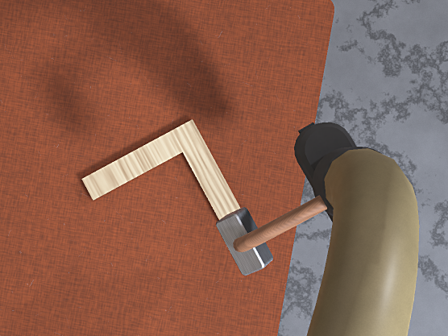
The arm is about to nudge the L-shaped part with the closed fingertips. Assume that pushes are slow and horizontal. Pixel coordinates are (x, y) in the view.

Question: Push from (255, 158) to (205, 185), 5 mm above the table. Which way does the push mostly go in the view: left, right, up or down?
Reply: left

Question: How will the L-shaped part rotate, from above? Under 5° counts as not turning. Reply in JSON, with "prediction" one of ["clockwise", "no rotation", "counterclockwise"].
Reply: {"prediction": "clockwise"}
